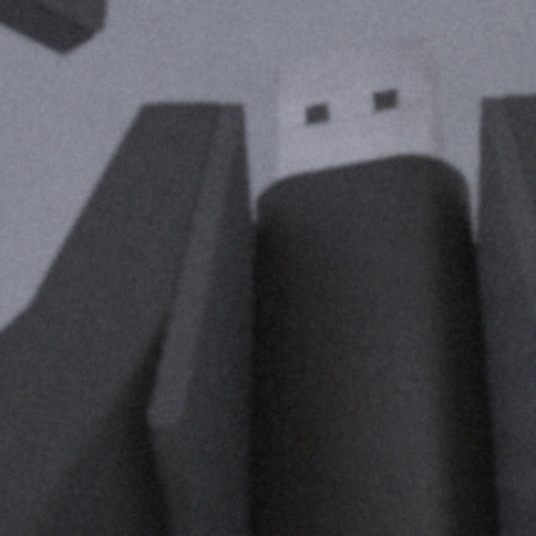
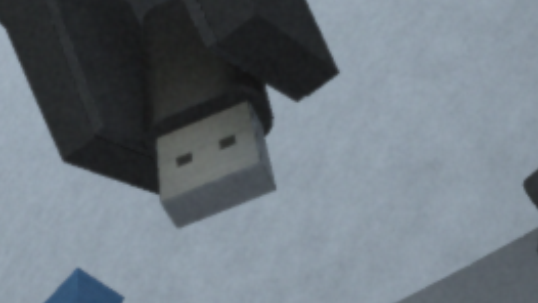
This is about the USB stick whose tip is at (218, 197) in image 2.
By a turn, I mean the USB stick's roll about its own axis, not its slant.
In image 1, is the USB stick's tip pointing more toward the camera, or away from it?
Away

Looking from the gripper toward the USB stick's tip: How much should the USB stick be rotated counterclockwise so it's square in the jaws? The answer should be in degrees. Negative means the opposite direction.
-16
